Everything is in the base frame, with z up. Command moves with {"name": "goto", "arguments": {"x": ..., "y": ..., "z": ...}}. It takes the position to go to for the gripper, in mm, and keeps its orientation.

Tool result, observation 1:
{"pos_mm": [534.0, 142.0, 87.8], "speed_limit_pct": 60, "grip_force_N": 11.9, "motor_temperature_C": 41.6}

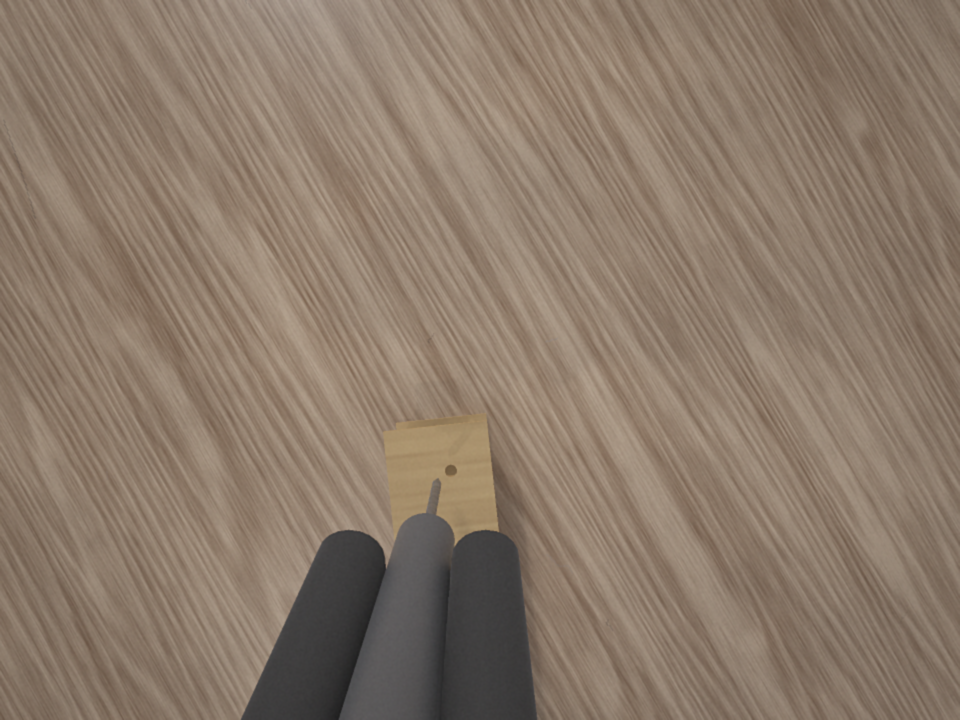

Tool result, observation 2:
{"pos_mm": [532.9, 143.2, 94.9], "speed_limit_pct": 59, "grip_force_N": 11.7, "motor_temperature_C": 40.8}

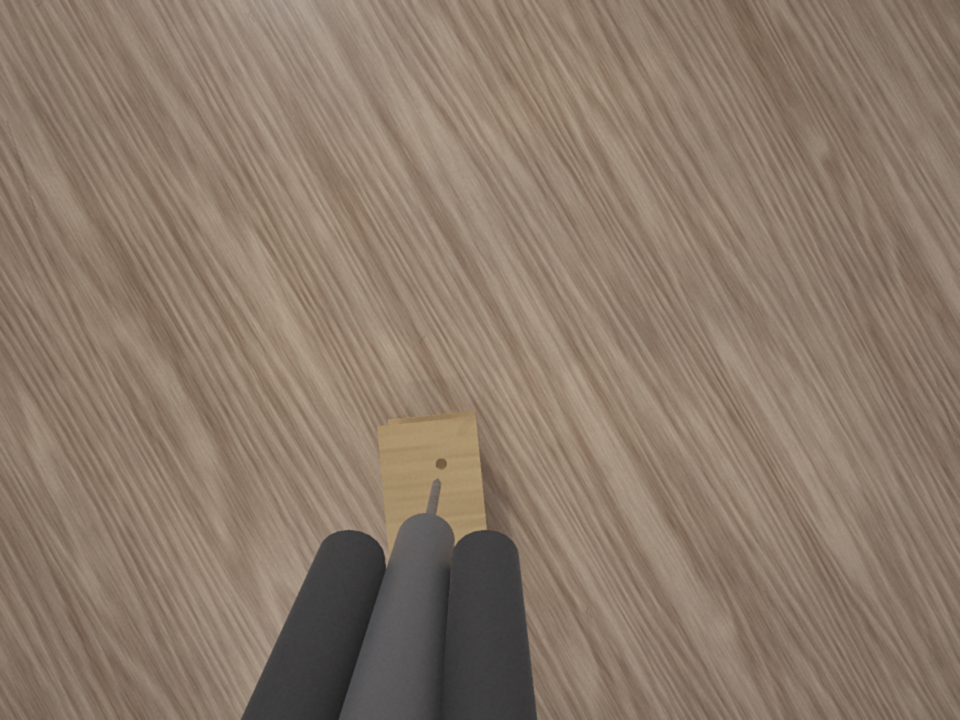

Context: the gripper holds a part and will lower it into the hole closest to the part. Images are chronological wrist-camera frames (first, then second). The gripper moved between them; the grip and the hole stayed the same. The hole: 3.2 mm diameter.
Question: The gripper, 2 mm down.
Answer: {"name": "goto", "arguments": {"x": 532.9, "y": 143.2, "z": 92.9}}
